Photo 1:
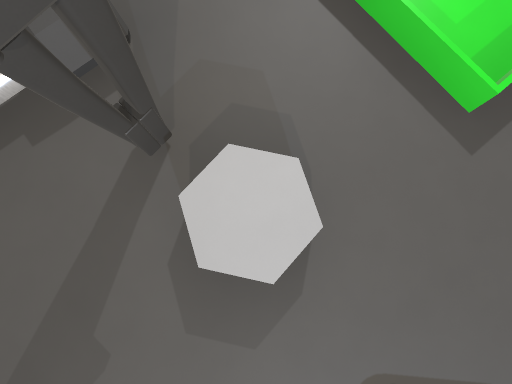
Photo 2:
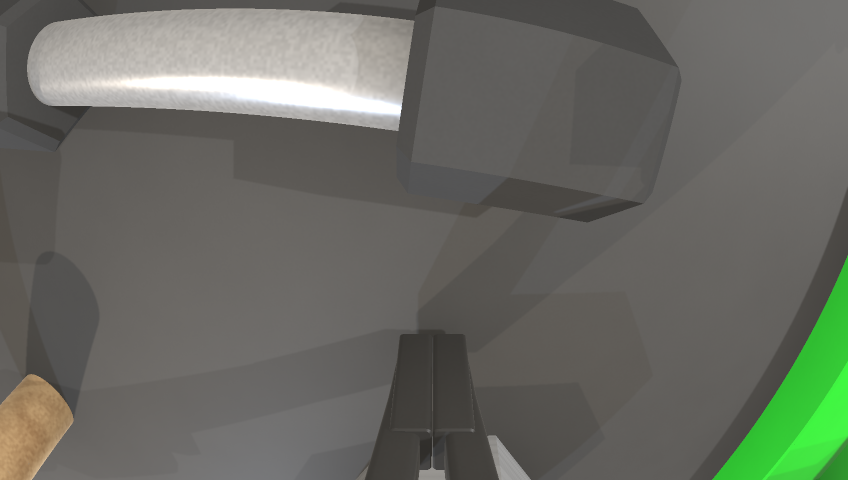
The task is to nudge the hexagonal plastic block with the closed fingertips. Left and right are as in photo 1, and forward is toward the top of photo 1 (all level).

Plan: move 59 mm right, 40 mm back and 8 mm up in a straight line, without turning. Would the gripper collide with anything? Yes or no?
Yes
